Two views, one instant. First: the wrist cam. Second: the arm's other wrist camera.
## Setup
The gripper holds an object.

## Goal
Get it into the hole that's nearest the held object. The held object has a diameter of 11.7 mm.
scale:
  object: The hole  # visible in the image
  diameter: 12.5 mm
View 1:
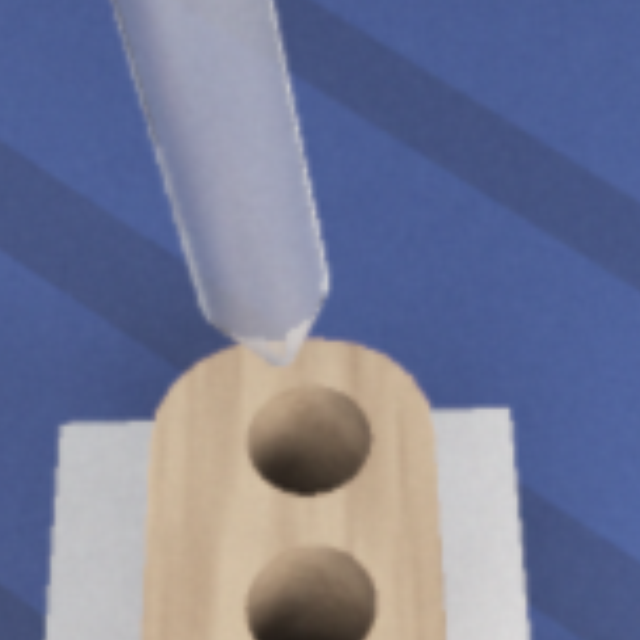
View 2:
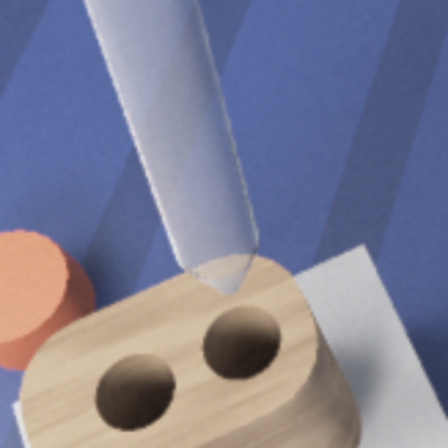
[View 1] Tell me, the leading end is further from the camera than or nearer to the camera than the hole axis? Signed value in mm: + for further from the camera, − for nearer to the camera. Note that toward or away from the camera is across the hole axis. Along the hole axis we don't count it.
2.6

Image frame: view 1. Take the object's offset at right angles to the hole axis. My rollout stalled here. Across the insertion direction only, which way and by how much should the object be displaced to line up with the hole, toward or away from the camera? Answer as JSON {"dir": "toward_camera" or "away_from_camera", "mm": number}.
{"dir": "toward_camera", "mm": 2.6}

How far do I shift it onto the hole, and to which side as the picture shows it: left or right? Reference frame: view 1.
2.9 mm to the right

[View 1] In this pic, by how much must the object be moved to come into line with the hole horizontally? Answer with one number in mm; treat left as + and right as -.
-2.9 mm

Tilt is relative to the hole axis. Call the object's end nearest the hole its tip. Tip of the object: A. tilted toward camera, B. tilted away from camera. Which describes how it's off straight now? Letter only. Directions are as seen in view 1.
A

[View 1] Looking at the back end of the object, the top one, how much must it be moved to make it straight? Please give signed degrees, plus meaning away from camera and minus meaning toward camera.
-7°
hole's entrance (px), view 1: (309, 439)
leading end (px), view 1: (280, 354)
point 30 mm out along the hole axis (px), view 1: (313, 288)
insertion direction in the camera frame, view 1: [-0.19, 0.57, 0.80]
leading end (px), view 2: (230, 286)
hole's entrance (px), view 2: (241, 342)
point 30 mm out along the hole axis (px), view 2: (187, 263)
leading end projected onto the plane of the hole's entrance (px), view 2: (251, 320)
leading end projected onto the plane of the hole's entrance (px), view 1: (280, 417)
